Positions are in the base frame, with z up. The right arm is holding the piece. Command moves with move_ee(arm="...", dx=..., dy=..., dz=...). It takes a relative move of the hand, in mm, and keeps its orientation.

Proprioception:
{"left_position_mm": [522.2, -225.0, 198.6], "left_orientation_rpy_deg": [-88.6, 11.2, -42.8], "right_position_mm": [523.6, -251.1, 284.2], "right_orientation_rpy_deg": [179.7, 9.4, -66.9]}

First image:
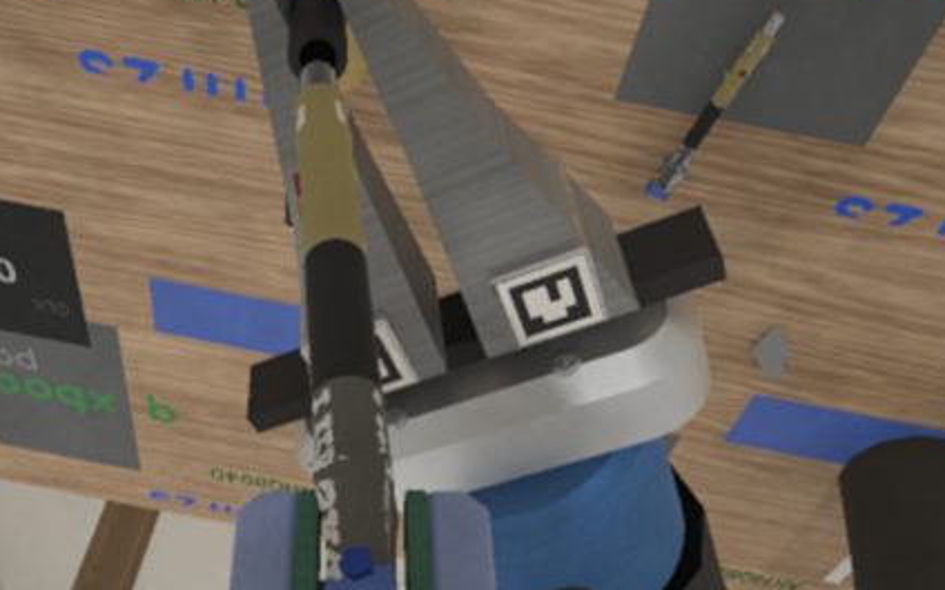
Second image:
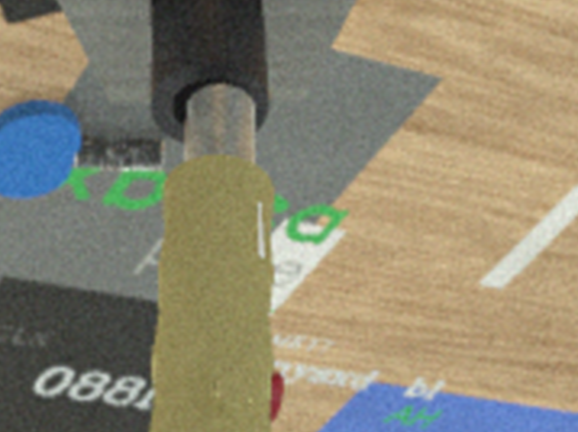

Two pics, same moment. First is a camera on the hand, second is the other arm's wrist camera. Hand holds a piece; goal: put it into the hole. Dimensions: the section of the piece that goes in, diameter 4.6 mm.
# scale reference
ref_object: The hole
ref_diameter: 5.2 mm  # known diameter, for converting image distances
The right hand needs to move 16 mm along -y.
move_ee(arm="right", dx=0.0, dy=-16.0, dz=0.0)
